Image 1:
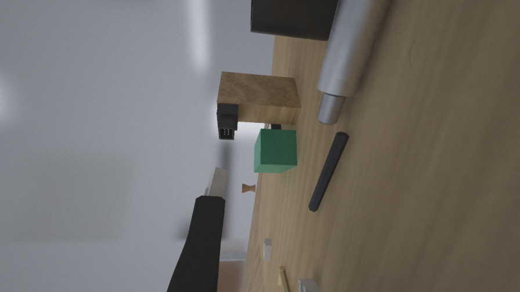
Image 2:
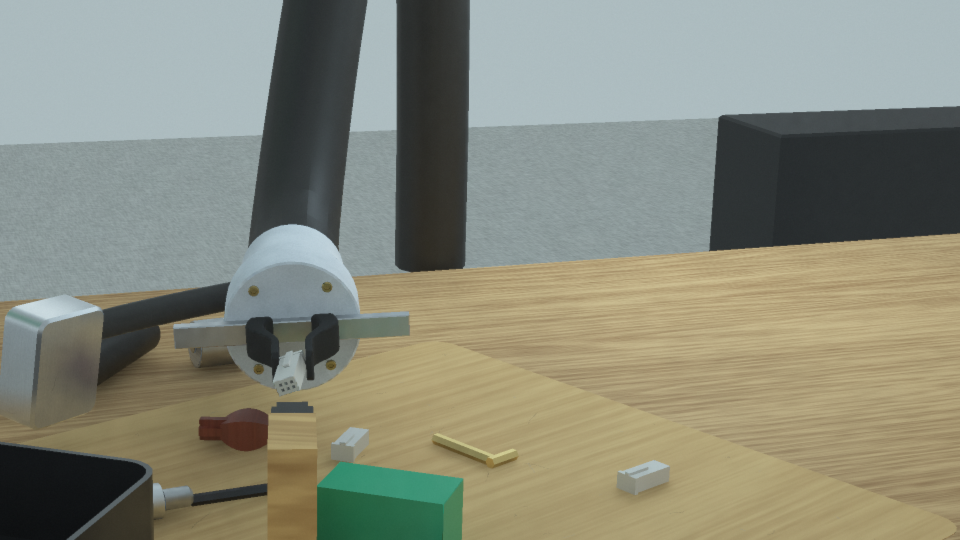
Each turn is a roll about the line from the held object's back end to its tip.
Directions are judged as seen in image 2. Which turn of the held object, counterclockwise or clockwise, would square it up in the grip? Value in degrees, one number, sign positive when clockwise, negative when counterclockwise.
19

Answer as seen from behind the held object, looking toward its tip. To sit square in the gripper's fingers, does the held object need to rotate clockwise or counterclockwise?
counterclockwise

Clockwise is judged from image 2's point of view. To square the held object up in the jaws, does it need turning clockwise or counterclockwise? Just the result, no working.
clockwise

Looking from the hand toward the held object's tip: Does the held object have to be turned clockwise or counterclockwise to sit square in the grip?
counterclockwise
